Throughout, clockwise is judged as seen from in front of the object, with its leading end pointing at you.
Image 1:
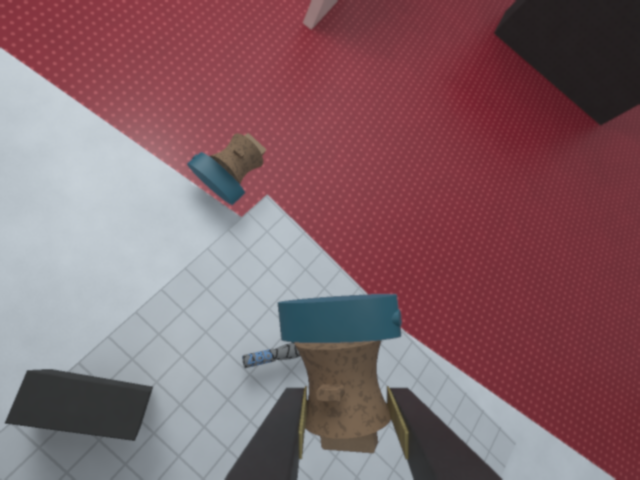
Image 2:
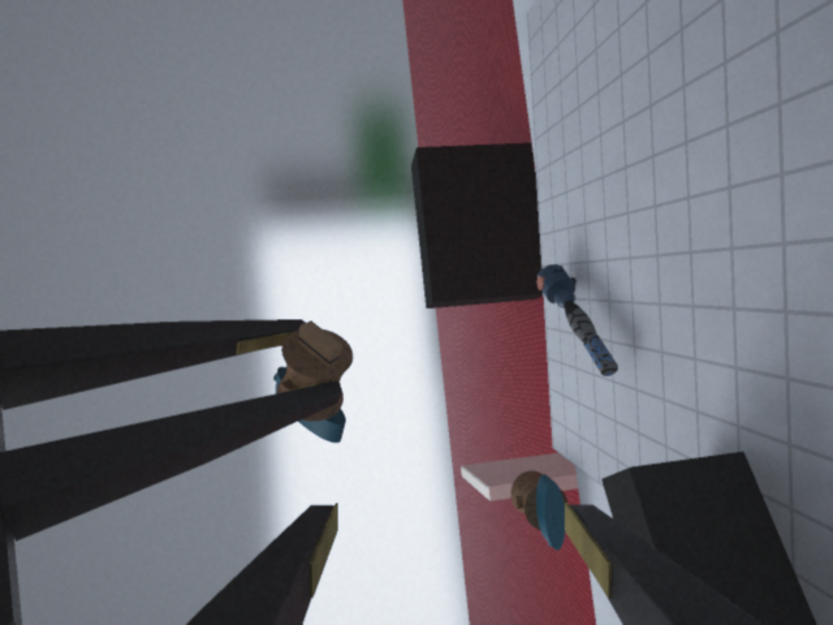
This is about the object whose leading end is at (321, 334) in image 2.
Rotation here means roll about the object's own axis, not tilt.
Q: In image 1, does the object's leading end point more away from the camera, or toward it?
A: away
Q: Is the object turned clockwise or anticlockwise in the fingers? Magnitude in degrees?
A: anticlockwise, 19.3 deg
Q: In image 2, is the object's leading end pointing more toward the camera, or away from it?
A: toward
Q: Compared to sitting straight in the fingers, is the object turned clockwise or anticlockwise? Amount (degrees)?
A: anticlockwise, 19.3 deg
